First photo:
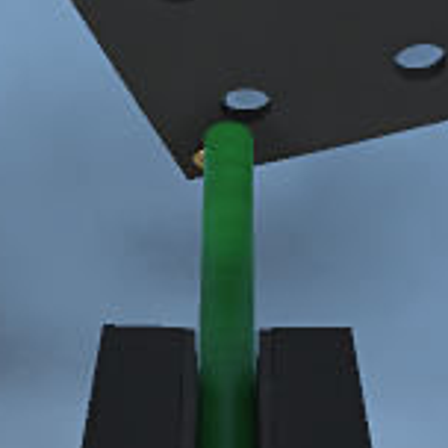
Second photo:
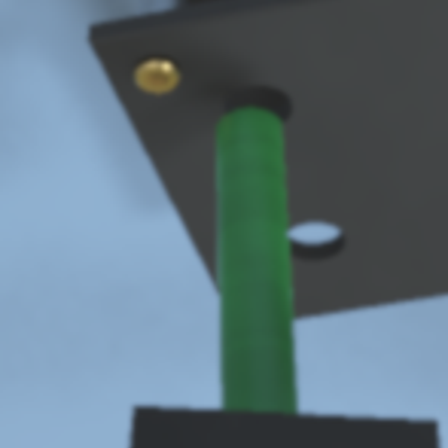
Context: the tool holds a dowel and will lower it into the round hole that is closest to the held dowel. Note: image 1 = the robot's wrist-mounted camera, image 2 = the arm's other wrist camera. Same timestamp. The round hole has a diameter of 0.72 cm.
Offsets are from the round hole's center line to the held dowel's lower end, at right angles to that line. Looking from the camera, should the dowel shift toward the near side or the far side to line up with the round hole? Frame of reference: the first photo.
Near side
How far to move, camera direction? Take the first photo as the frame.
1 mm toward the camera.
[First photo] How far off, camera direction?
1 mm too far from the camera.
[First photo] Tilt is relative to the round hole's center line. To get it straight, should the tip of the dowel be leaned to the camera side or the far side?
Lean it 2° to the camera side.
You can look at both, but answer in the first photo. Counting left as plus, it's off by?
2 mm
